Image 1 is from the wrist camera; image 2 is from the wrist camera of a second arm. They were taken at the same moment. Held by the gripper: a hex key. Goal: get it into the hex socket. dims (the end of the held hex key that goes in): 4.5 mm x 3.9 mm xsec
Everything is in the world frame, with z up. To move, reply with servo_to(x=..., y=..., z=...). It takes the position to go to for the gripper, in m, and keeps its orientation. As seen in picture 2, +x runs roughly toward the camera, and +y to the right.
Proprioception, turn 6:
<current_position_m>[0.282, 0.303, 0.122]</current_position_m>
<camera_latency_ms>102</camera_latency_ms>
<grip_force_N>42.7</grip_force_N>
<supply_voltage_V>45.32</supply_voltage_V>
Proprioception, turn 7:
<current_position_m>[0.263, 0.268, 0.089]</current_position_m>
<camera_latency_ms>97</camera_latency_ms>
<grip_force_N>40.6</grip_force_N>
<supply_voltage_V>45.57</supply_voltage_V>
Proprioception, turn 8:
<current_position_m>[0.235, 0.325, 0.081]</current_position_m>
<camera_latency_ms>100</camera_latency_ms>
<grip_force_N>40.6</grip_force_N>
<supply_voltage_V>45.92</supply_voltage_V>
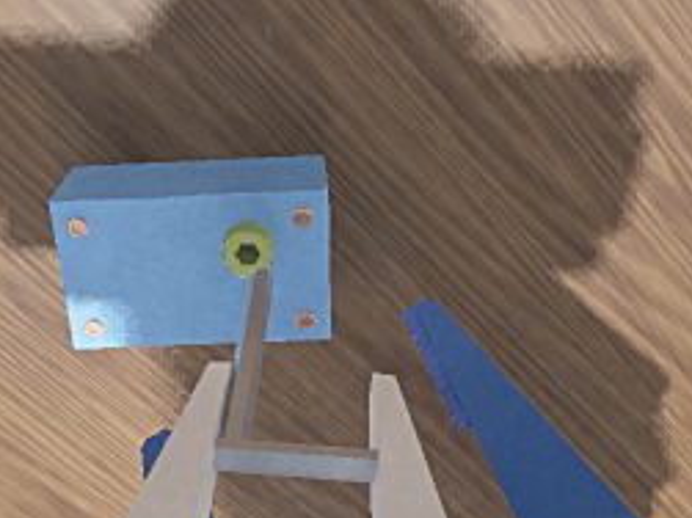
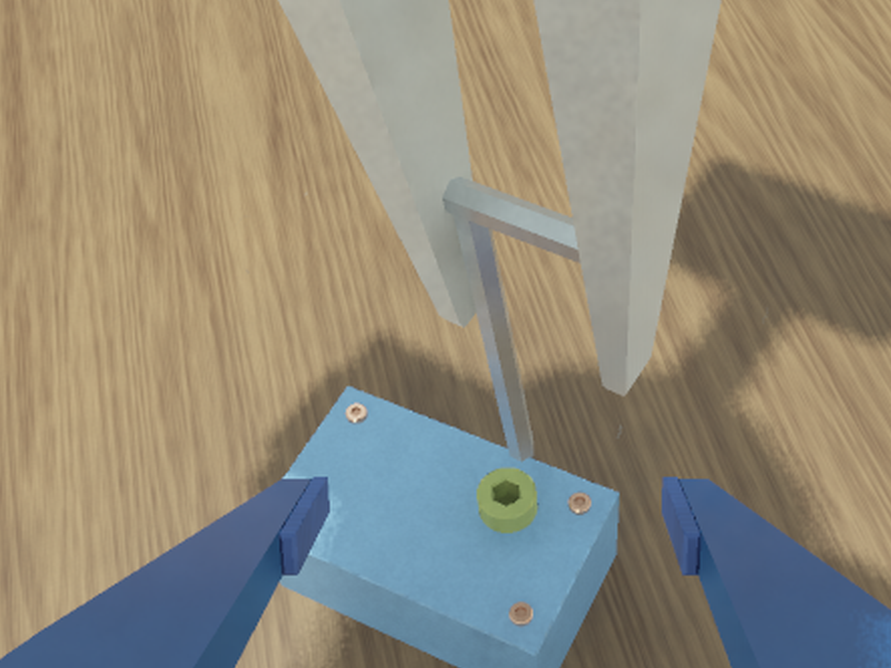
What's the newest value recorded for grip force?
40.6 N

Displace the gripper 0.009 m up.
servo_to(x=0.235, y=0.325, z=0.090)

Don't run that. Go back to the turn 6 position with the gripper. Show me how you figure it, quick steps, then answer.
Now at [0.235, 0.325, 0.081]
Move by [0.047, -0.022, 0.041]
x: 0.235 + 0.047 = 0.282
y: 0.325 - 0.022 = 0.303
z: 0.081 + 0.041 = 0.122
So: servo_to(x=0.282, y=0.303, z=0.122)
